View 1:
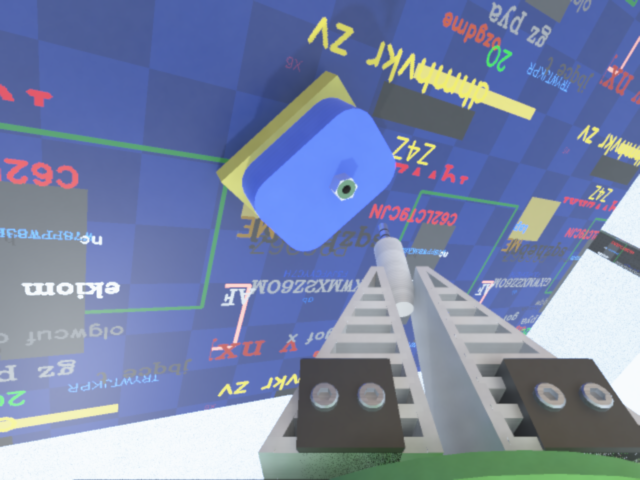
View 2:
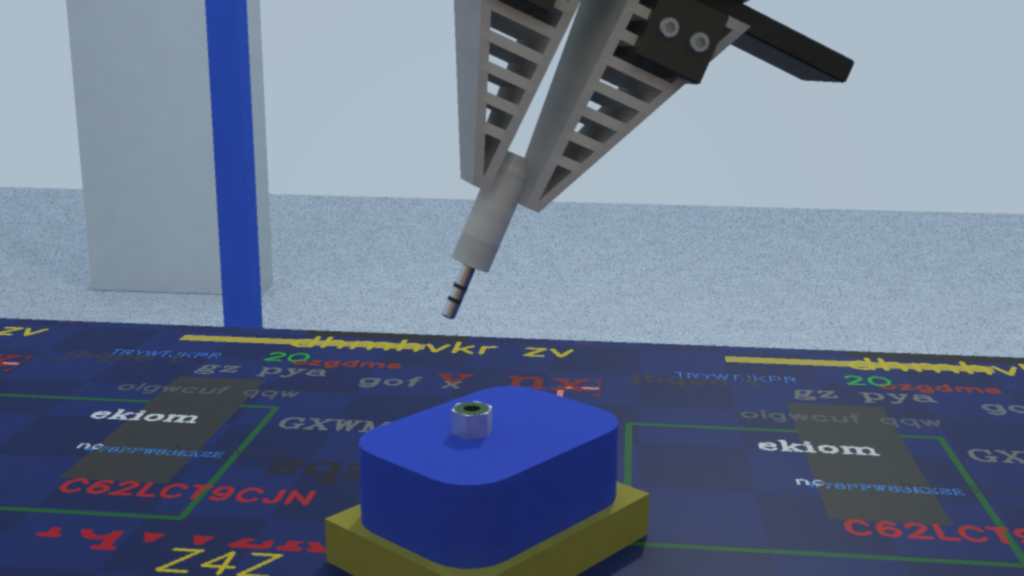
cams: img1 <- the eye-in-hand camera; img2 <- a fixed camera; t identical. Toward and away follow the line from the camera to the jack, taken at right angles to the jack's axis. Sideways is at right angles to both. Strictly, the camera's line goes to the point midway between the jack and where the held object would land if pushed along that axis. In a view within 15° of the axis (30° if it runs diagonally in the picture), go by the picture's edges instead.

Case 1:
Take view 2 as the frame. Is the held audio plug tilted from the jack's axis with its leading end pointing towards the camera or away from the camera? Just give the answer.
towards
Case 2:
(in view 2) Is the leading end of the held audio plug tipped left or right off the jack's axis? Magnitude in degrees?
23° left
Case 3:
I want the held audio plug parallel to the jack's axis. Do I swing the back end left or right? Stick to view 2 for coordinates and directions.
left
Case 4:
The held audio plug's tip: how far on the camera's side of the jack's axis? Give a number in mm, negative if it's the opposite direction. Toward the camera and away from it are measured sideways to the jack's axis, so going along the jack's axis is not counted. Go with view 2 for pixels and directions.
-5.9
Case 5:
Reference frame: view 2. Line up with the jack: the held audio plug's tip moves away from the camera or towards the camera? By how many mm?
5.9 mm towards
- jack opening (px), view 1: [346, 189]
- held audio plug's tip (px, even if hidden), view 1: [382, 225]
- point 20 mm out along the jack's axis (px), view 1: [371, 211]
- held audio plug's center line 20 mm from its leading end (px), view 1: [390, 259]
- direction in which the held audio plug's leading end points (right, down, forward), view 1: [0.00, -0.60, 0.80]
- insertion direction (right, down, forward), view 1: [-0.41, -0.51, 0.76]
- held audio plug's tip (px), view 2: [447, 317]
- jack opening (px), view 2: [471, 408]
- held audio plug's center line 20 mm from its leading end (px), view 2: [479, 241]
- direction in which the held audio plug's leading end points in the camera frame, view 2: [-0.39, 0.91, 0.09]
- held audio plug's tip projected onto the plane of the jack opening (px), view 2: [447, 400]
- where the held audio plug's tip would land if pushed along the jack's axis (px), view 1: [355, 201]
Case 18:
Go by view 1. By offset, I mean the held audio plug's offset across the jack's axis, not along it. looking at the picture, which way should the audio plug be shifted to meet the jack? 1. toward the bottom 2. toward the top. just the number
2
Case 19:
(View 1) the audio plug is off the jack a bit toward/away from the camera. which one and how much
away, 8.2 mm
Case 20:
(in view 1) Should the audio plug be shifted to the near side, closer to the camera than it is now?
Yes
